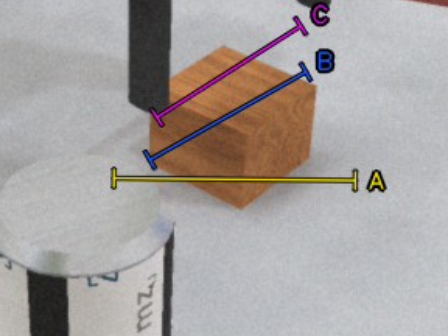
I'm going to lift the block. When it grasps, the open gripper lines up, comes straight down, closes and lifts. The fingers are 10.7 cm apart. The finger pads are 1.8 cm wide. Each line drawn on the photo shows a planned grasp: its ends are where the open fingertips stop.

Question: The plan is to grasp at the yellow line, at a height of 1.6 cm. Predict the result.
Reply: It slips out as the fingers close.
